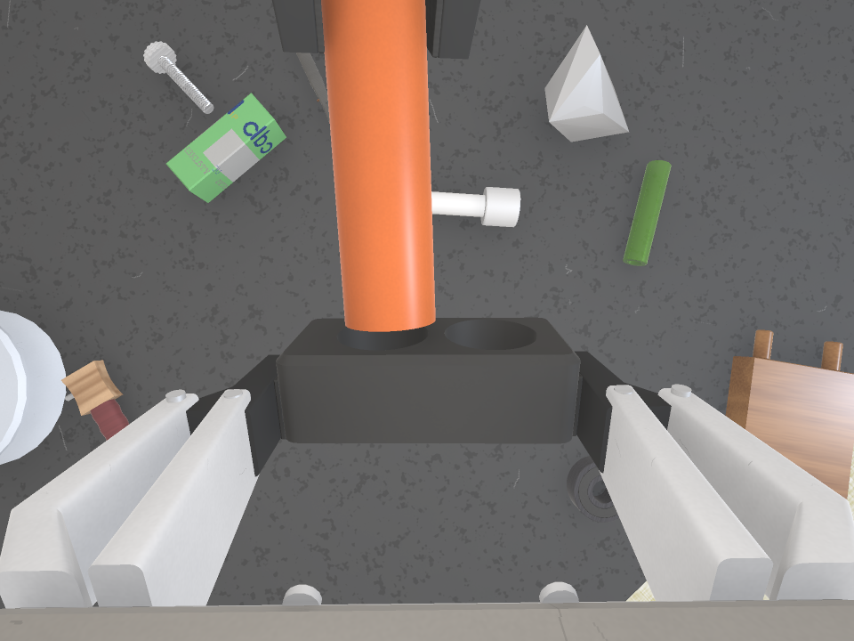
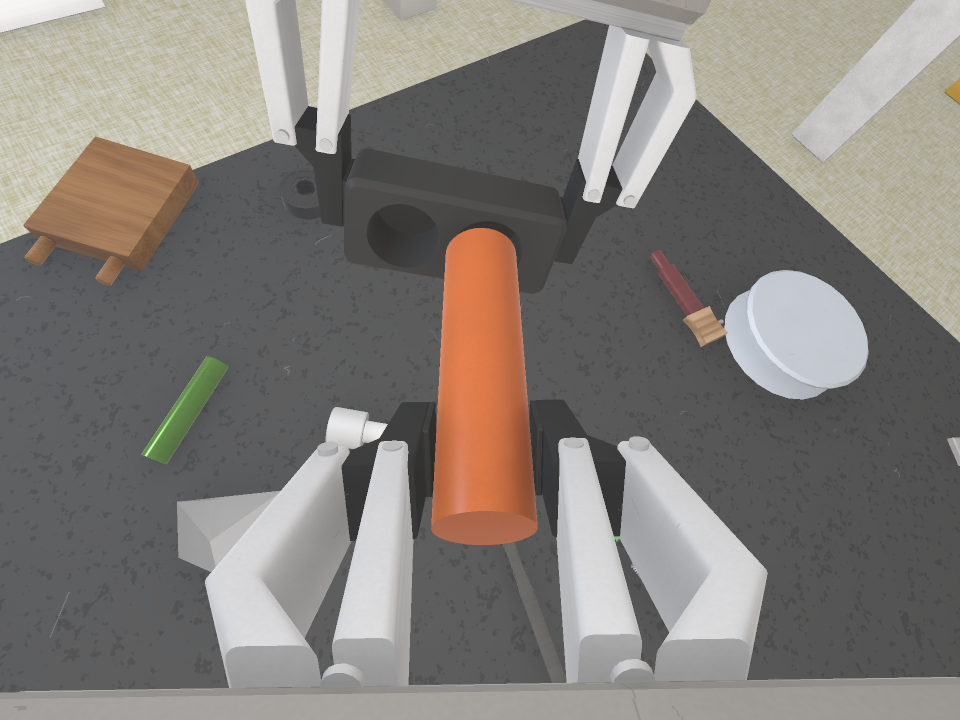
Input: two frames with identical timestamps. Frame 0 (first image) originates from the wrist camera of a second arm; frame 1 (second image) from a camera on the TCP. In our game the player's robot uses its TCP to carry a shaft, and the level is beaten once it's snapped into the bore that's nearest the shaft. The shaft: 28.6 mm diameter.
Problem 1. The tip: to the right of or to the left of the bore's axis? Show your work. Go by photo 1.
Tip at (390, 321), bore at (383, 333)
Gap along the axis ≈ 4.3 mm
Pushed straight in, it lands at (391, 333)
Its miss has a component of 7.9 px right
Scale that way ≈ 3.12 px/mm
Offset = 7.9 / 3.12 = 2.5 mm
Answer: Right
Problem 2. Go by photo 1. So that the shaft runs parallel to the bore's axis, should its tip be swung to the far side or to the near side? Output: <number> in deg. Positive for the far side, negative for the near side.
6
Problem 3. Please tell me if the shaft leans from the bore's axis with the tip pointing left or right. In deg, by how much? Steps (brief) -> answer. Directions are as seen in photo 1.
Tip at (390, 321)
50 mm back along its center line: (381, 155)
If it were straight, that would be at (384, 152)
The difference has a component of 2.5 px left
At about 3.48 px/mm, that's 2.5 / 3.48 = 0.7 mm
Its back end leans asin(0.7 / 50) = 1° that way, so its tip points right
Answer: 1° right
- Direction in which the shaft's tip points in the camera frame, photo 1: [0.04, 0.98, 0.20]
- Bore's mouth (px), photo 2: (486, 252)
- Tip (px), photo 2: (480, 256)
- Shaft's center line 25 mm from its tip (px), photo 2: (481, 301)
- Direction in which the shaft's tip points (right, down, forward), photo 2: [-0.01, -0.80, 0.60]
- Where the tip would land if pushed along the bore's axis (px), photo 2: (480, 250)
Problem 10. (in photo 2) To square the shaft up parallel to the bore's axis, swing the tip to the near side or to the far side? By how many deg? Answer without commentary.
6° to the far side
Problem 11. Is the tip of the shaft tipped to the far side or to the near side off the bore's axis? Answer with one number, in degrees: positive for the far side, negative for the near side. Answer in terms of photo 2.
-6
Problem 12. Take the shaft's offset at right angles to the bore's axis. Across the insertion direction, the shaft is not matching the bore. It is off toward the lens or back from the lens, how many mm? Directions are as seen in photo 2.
Toward the lens, 1.1 mm.
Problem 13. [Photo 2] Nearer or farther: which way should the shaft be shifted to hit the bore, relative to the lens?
Farther
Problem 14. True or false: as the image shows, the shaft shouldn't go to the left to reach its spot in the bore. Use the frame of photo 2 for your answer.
True
